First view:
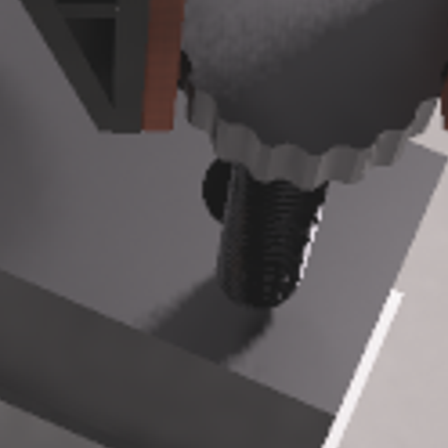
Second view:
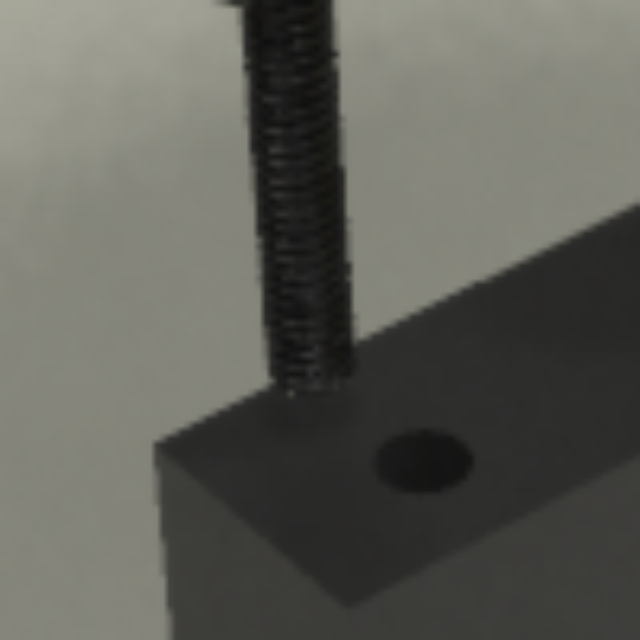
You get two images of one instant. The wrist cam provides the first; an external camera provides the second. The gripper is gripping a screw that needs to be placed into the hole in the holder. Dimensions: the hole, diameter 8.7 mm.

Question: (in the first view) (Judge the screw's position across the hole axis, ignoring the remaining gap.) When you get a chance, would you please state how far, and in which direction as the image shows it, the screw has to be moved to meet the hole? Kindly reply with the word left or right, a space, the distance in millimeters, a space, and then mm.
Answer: left 3 mm
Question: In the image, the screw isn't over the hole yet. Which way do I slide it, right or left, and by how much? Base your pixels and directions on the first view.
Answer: Left, 3 mm
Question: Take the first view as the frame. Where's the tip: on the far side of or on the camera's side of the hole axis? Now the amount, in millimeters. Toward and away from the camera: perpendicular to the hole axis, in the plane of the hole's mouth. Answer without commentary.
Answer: camera's side, 10 mm
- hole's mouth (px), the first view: [247, 190]
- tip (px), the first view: [258, 271]
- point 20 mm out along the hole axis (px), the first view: [262, 113]
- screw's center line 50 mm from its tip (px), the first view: [308, 58]
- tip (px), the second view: [311, 369]
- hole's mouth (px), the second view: [423, 461]
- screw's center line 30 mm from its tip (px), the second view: [292, 83]
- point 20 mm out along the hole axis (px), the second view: [413, 276]
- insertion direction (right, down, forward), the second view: [0.06, 0.84, 0.54]
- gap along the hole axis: 7 mm
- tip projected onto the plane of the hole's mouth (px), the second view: [316, 431]
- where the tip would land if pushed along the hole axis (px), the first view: [253, 292]
